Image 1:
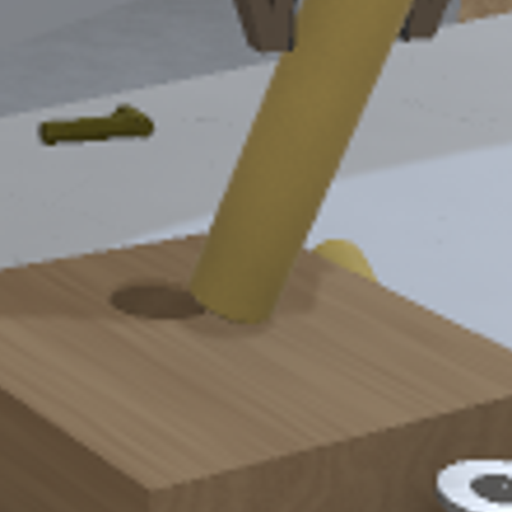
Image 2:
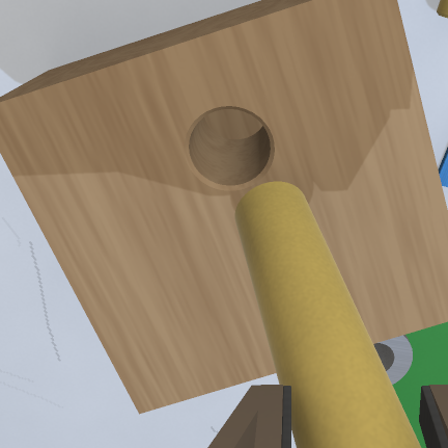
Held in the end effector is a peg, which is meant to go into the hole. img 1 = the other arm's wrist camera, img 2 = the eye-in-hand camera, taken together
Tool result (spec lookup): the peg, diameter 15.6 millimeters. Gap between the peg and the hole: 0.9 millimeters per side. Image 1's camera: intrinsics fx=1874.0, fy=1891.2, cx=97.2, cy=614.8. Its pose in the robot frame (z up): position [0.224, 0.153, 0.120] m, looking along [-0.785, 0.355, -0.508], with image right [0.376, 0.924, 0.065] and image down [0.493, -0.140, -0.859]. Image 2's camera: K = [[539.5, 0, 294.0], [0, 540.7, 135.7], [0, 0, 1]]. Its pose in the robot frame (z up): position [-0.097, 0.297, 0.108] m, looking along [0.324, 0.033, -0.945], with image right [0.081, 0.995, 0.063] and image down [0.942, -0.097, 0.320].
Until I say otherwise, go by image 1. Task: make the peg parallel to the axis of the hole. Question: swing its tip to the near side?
Yes

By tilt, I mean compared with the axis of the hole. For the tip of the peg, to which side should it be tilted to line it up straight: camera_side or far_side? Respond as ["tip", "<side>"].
["tip", "camera_side"]

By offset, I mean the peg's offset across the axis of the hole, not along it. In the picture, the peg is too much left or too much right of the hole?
Too much right

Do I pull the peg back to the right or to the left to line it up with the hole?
left

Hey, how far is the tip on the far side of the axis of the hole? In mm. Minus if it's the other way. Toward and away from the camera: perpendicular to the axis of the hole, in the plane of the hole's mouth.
-8.2

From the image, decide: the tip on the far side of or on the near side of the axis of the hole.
Near side

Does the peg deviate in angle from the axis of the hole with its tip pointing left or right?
Left
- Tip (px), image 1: (229, 300)
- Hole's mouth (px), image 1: (158, 299)
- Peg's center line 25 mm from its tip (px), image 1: (284, 171)
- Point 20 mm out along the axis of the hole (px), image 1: (167, 187)
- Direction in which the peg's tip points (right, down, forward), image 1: [-0.32, 0.73, 0.60]
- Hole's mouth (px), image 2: (229, 149)
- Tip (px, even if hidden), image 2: (270, 209)
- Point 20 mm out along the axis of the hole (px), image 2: (223, 188)
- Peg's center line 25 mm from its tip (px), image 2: (302, 297)
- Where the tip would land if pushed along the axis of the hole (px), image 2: (270, 201)
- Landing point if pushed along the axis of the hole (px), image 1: (227, 322)
